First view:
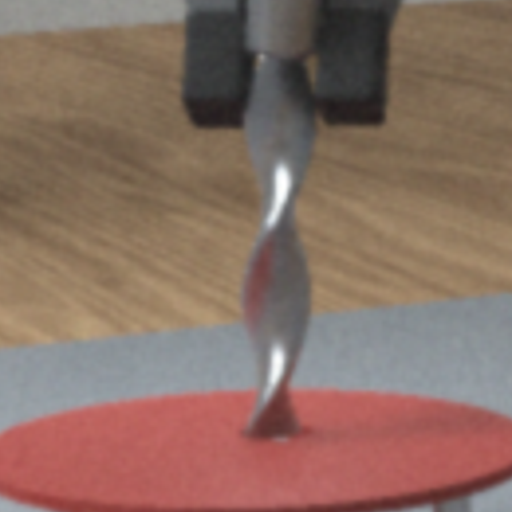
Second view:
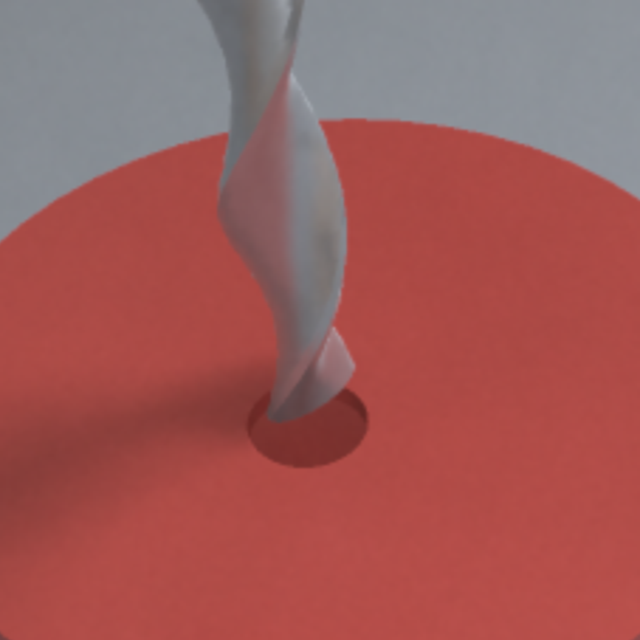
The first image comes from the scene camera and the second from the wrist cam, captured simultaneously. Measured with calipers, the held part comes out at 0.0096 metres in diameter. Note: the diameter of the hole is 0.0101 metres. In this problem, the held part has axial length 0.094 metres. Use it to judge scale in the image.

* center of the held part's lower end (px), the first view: [272, 434]
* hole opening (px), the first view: [276, 431]
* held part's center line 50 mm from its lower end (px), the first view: [282, 66]
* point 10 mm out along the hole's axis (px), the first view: [273, 359]
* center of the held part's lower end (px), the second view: [311, 389]
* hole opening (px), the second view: [307, 422]
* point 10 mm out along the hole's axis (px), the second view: [300, 334]
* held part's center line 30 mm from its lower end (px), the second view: [260, 86]
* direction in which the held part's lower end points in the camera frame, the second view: [0.06, 0.72, 0.69]
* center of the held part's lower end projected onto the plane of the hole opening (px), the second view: [311, 392]
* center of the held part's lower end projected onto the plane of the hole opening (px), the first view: [272, 437]

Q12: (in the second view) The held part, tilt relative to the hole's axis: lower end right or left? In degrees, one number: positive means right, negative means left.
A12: 3

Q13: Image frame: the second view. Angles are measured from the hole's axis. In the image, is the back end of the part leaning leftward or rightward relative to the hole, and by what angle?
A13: Leftward, 3°

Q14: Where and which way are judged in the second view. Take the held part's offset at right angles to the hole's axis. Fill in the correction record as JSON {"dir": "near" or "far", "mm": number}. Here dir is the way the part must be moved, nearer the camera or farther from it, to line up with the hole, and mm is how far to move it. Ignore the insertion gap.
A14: {"dir": "near", "mm": 3.5}

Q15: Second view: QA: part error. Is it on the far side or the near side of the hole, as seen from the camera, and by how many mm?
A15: Far side, 3.5 mm

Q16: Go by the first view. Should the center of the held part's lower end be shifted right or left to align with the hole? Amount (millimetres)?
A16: right, 0.6 mm
